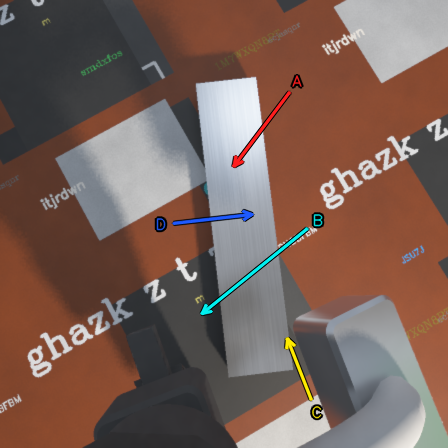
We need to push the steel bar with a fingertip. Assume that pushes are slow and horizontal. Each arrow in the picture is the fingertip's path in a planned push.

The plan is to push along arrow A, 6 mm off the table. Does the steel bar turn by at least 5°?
Yes.
